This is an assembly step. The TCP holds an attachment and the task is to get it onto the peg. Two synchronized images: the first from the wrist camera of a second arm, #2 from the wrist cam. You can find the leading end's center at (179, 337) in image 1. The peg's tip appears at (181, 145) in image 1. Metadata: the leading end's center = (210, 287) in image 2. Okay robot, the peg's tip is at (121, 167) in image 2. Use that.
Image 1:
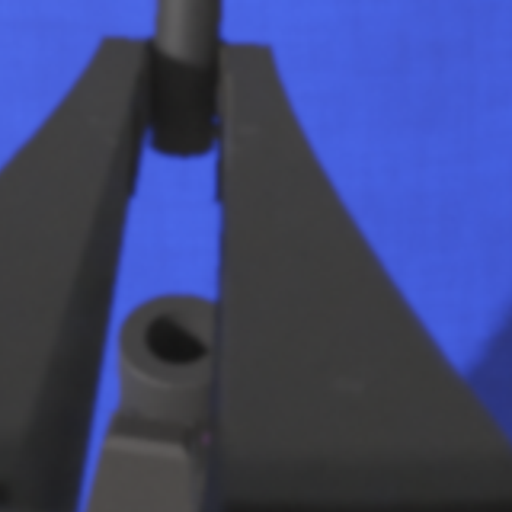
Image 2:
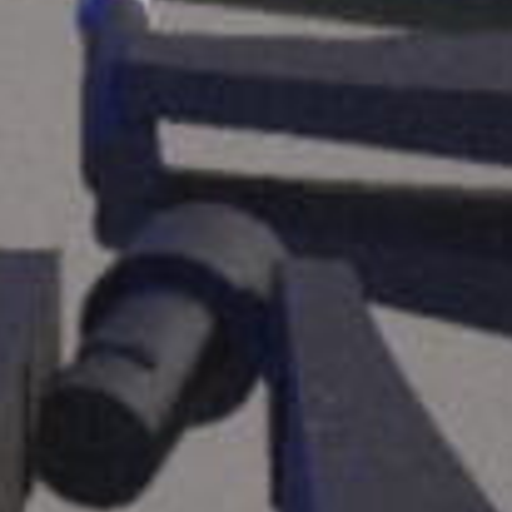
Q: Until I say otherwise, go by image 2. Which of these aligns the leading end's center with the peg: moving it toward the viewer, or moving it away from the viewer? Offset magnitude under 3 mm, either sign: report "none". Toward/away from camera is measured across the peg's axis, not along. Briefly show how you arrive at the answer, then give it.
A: Image 2: leading end at (210, 287), peg at (121, 167)
Image 1: leading end at (179, 337), peg at (181, 145)
Let g be the gap along the axis, d the offset away from image 2's camera, and s the offset to the right in image 2
s ≈ 8.4 mm
In image 2 it looks 13.1 mm out along the axis: 0.35 g + 0.94 d - 0.06 s = 13.1
In image 1 it looks 30.2 mm out along the axis: 0.92 g + 0.09 d + 0.38 s = 30.2
Solving: g = 29.0 mm, d = 3.7 mm
Answer: Toward

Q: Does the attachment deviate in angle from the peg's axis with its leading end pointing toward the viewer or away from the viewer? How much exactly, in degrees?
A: Away, 3°

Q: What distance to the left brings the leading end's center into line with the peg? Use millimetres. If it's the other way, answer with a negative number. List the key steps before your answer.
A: Leading end at (210, 287), peg at (121, 167)
Gap along the axis ≈ 29.0 mm
Pushed straight on, it lands at (194, 188)
Its miss has a component of 70.1 px to the right
Scale that way ≈ 8.35 px/mm
Offset = 70.1 / 8.35 = 8.4 mm
Answer: 8.4

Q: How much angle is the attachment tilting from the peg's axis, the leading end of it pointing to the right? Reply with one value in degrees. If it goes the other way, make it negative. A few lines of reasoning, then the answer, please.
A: Leading end at (210, 287)
30 mm back along its center line: (115, 413)
If it were straight, that would be at (233, 427)
The difference has a component of 115.2 px to the left
At about 11.41 px/mm, that's 115.2 / 11.41 = 10.1 mm
Its back end leans asin(10.1 / 30) = 20° that way, so its leading end points to the right
Answer: 20
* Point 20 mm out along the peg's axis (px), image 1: (173, 259)
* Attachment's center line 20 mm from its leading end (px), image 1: (175, 406)
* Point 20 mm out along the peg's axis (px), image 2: (124, 231)
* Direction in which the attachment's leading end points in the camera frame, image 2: [0.35, -0.16, 0.93]
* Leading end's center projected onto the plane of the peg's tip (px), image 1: (191, 170)

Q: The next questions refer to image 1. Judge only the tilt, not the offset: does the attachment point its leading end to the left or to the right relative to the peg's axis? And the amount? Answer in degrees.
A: Left, 1°

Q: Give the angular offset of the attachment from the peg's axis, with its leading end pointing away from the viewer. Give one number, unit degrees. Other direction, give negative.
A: -20

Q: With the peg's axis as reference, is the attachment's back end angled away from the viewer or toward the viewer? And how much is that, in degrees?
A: Away, 20°
